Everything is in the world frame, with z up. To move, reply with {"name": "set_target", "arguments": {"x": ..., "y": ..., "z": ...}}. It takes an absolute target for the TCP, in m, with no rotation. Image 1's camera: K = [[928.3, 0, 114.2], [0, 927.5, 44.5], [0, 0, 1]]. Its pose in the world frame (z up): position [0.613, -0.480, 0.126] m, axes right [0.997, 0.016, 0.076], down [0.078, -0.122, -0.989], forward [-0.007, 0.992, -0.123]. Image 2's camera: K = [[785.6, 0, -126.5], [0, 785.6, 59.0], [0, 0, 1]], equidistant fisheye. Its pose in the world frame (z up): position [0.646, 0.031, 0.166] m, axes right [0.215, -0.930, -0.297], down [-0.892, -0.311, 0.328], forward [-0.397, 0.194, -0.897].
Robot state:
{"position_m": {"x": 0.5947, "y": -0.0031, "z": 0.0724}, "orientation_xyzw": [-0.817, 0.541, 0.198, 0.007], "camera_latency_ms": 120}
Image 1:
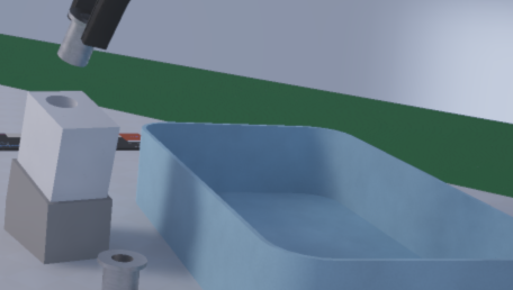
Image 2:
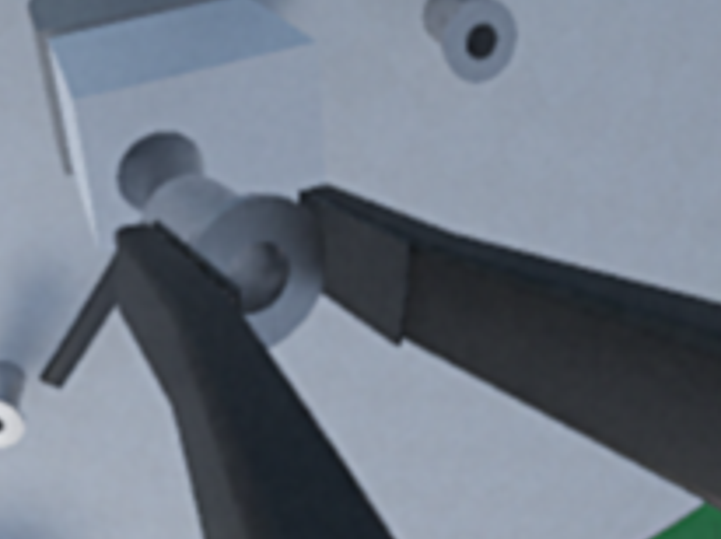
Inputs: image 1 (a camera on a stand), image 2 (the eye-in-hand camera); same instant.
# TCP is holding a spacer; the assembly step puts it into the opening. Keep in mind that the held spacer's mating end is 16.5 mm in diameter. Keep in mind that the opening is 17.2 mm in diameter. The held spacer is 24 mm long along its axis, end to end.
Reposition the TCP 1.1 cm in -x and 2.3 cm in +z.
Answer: {"name": "set_target", "arguments": {"x": 0.5837, "y": -0.0031, "z": 0.0954}}

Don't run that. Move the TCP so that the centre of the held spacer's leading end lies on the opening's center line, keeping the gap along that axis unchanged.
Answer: {"name": "set_target", "arguments": {"x": 0.5930, "y": -0.0050, "z": 0.0722}}
